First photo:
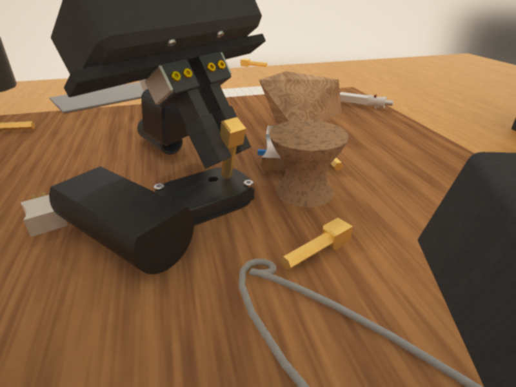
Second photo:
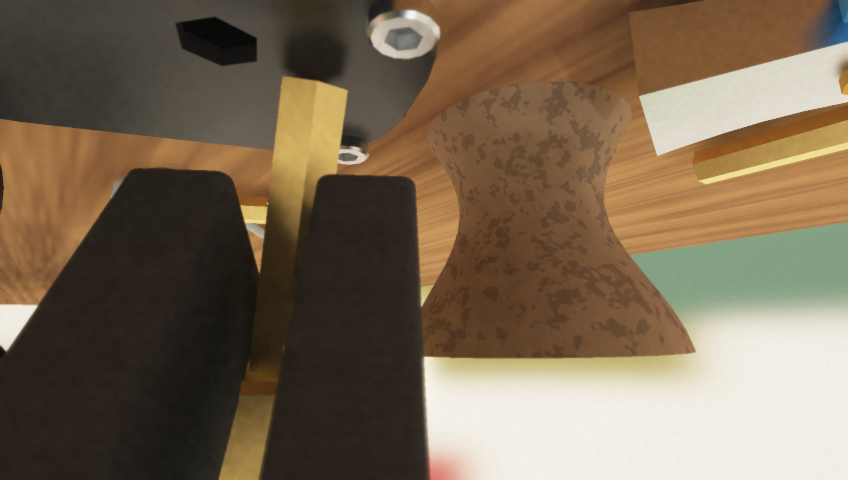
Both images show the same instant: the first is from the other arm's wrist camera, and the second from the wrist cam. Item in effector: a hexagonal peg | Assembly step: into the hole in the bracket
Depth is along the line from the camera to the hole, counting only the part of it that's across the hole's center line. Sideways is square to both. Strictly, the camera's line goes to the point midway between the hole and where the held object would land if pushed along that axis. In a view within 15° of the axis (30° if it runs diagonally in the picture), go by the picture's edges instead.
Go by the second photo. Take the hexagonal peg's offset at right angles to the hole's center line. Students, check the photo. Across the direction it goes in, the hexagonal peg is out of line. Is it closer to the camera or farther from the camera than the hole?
Farther

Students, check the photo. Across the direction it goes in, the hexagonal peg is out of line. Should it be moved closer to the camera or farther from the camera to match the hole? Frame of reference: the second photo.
Closer

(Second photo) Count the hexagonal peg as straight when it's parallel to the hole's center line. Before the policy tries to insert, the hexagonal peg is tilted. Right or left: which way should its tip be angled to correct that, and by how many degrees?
Left, 3 degrees

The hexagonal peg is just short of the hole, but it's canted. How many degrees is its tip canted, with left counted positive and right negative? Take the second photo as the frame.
-3°

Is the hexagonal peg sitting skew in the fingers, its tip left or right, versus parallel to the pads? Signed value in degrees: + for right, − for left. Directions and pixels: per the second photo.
+8

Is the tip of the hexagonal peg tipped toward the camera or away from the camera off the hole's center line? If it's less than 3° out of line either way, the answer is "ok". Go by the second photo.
Toward

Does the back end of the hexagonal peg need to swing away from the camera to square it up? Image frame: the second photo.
No

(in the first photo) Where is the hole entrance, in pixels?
[213, 179]

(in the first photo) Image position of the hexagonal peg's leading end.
[226, 174]

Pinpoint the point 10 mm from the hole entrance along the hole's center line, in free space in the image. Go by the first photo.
[211, 165]

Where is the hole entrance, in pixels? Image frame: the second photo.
[218, 43]

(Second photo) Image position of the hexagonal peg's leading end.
[314, 85]

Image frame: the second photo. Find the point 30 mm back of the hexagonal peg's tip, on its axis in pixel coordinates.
[279, 362]

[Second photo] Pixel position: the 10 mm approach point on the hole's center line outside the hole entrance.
[210, 145]

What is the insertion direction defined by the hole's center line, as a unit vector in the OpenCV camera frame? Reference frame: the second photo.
[-0.02, -0.98, 0.21]

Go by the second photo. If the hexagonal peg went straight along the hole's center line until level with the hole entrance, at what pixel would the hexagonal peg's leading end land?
[314, 71]

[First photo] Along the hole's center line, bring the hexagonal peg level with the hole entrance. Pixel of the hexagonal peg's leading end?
[226, 176]

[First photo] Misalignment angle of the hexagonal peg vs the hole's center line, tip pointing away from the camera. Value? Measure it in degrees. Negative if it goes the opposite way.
+22
